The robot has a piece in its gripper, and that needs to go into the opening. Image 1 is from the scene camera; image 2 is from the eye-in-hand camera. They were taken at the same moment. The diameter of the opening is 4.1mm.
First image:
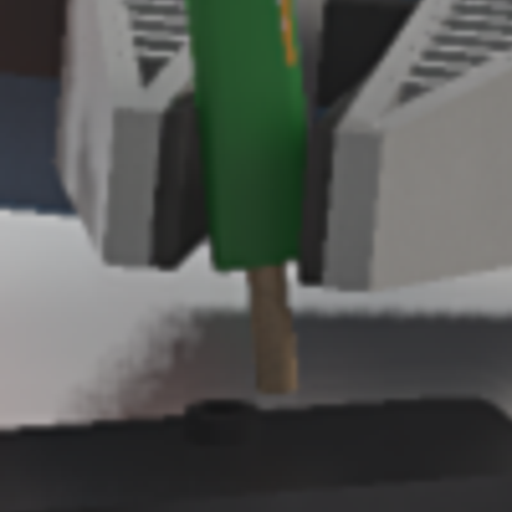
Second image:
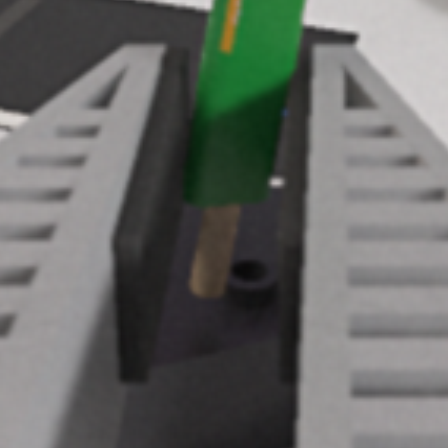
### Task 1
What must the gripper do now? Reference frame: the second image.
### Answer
Tilt the piece's top 7° left, pivoting on its lower end. Move the piece 4.3 mm right and 4.3 mm away from the camera. Then slide it straight in.
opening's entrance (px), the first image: (221, 408)
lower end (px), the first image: (278, 390)
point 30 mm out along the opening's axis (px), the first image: (226, 68)
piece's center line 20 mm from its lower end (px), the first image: (256, 167)
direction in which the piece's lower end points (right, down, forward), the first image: [0.09, 0.99, 0.04]
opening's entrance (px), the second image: (249, 270)
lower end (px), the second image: (207, 287)
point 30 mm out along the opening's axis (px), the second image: (264, 18)
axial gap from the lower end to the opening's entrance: 0.7 mm
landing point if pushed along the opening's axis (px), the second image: (207, 293)
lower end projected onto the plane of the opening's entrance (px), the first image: (278, 397)
